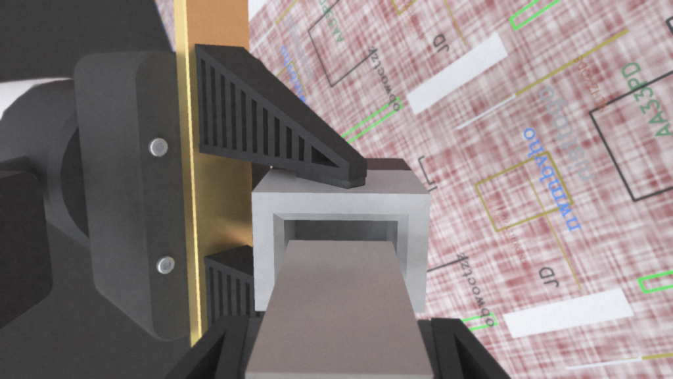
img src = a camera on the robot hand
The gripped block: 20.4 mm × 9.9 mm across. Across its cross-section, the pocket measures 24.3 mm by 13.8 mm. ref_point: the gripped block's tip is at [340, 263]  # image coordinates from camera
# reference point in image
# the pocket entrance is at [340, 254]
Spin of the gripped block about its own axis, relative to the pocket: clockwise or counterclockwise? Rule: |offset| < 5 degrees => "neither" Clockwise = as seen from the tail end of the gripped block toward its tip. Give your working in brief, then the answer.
Across its tip, its midline runs from [289, 263] to [391, 264]
Matched to the pocket, that would run from [289, 263] to [391, 264]
So it's rolled about 0°
Answer: neither
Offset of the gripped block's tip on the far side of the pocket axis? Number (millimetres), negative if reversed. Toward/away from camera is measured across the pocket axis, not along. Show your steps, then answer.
Tip at [340, 263], pocket at [340, 254]
Gap along the axis ≈ 5.6 mm
Pushed straight in, it lands at [340, 254]
Its miss has a component of 0.0 px away from the camera
Scale that way ≈ 4.47 px/mm
Offset = 0.0 / 4.47 = 0.0 mm
Answer: 0.0
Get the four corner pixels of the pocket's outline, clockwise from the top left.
[282, 222], [398, 223], [396, 285], [283, 283]
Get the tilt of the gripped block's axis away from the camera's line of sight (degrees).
21 degrees
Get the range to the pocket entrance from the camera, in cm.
10.5 cm
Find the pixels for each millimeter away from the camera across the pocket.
4.5
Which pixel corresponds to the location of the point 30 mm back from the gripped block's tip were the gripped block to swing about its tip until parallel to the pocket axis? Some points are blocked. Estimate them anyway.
[339, 340]
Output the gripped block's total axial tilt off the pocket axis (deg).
0 degrees
